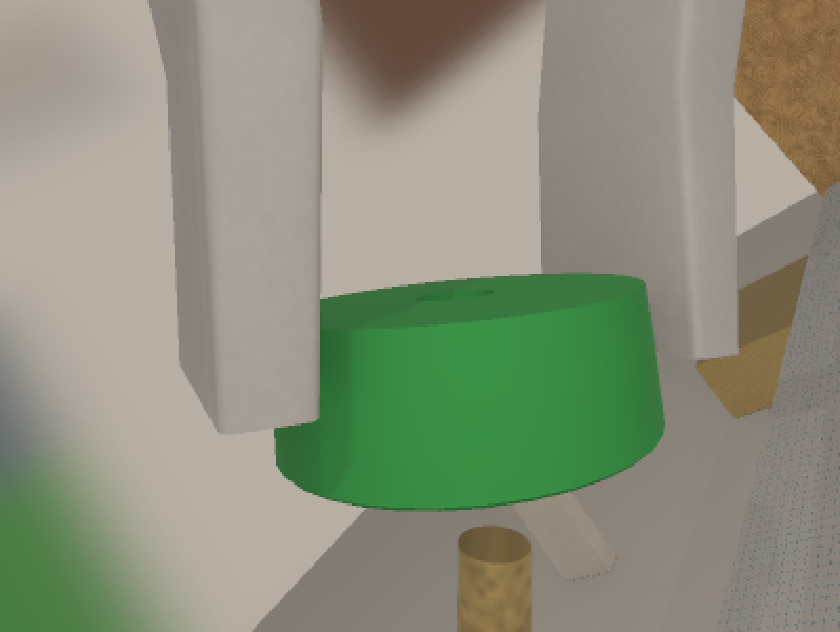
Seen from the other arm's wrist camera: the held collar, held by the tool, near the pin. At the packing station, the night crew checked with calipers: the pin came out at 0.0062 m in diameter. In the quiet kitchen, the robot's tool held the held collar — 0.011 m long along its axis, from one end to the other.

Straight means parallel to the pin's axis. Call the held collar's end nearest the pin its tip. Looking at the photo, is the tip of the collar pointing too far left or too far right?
It's pointing too far right.
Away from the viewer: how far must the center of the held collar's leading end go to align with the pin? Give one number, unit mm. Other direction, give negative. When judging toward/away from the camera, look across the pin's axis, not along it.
-0.1
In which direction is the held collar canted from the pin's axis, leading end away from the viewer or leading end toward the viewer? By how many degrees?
0°
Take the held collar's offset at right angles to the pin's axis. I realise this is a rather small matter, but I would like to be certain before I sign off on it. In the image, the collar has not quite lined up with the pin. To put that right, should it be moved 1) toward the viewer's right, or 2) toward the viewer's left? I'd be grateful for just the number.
1
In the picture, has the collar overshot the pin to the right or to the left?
It has overshot to the left.
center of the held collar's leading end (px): (467, 425)
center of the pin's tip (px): (494, 543)
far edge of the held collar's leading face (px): (471, 379)
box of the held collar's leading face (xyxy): [275, 377, 664, 513]
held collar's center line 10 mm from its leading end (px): (456, 308)
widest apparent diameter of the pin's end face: 73 px
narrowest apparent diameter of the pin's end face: 37 px
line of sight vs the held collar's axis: 73°
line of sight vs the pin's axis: 64°
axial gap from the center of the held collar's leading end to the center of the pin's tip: 9.4 mm
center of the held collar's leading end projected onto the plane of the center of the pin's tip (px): (466, 541)
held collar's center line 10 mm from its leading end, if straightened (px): (469, 308)
